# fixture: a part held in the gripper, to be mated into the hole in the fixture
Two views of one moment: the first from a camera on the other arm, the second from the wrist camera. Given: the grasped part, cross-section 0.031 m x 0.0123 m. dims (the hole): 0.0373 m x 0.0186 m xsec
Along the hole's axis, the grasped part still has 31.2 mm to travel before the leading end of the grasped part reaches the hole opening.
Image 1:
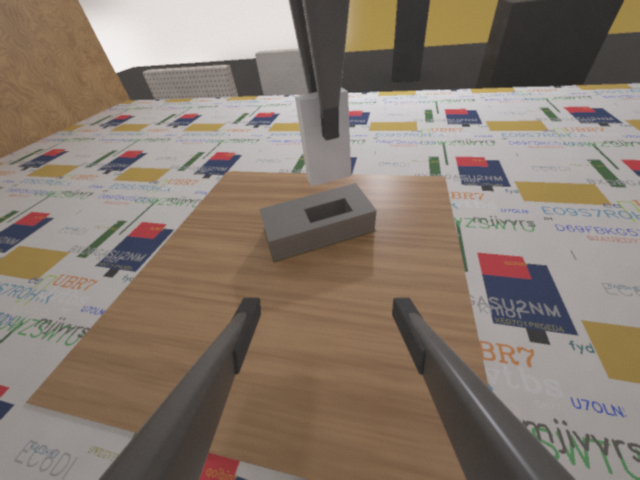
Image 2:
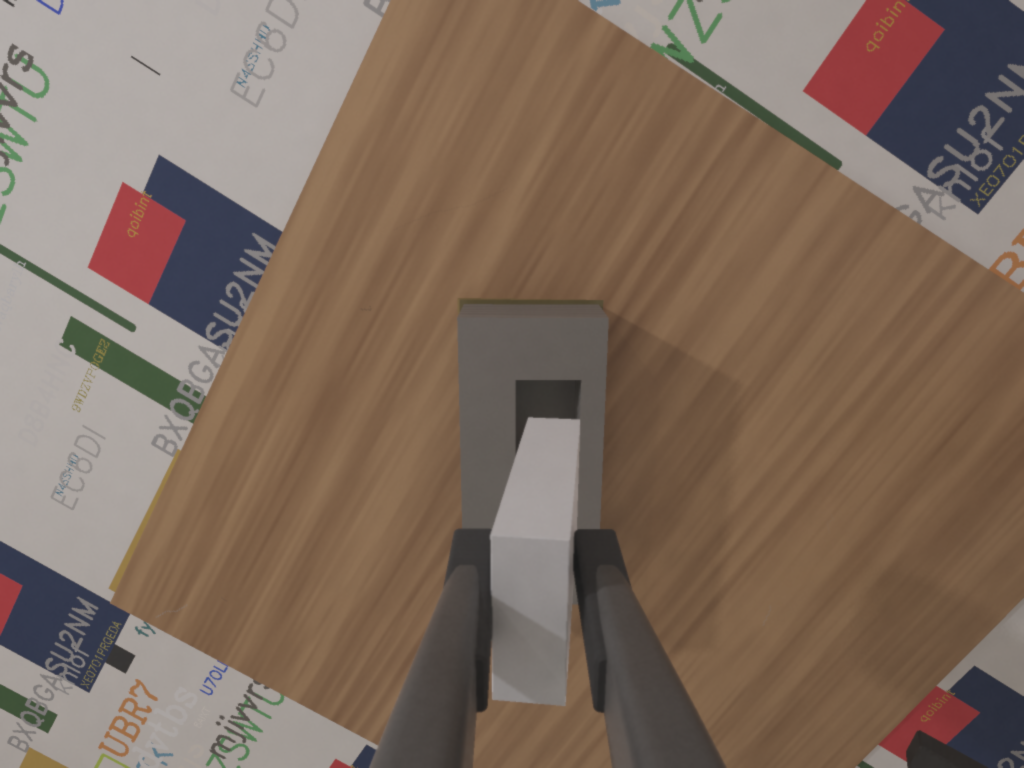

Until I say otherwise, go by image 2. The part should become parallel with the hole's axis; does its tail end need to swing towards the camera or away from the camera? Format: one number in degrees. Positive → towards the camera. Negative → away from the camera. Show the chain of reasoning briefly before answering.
If it were straight, the part would be seen about 24° from end-on
It's seen about 24° from end-on
Its tail end leans 24 - 24 = 0°
So: 0

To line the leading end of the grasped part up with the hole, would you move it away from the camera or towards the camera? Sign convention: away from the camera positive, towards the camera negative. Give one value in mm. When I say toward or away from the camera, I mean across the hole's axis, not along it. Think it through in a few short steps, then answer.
Image 2: tip at (553, 478), hole at (547, 442)
Image 1: tip at (329, 177), hole at (328, 210)
Let g be the gap along the axis, d the offset away from image 2's camera, and s the offset to the right in image 2
s ≈ 0.3 mm
In image 2 it looks 9.0 mm out along the axis: 0.36 g + 0.93 d = 9.0
In image 1 it looks 24.0 mm out along the axis: 0.75 g - 0.28 d - 0.59 s = 24.0
Solving: g = 31.3 mm, d = -2.4 mm
So: 2.4

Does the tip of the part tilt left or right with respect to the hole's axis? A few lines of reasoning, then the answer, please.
Tip at (553, 478)
50 mm back along its center line: (533, 595)
If it were straight, that would be at (567, 597)
The difference has a component of 33.5 px left
At about 5.82 px/mm, that's 33.5 / 5.82 = 5.8 mm
Its tail end leans asin(5.8 / 50) = 7° that way, so its tip points right
So: Right

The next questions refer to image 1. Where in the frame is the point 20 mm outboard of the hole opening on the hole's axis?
(326, 190)

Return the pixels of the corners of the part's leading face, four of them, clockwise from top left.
(307, 179), (345, 169), (351, 176), (311, 186)

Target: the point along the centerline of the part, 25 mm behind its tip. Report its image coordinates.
(326, 145)

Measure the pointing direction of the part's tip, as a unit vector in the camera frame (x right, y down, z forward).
[0.11, 0.75, 0.65]

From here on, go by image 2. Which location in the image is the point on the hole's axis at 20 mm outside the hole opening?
(550, 469)

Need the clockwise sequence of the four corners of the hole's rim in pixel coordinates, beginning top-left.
(515, 380), (581, 380), (577, 500), (515, 500)

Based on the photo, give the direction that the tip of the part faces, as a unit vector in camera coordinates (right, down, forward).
[0.12, -0.28, 0.95]

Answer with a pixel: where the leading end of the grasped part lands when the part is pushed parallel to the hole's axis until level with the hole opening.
(547, 434)

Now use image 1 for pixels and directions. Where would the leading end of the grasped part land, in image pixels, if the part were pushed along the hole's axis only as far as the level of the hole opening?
(330, 209)

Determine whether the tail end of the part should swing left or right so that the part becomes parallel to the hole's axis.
Right

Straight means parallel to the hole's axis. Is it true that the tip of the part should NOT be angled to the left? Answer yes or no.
no
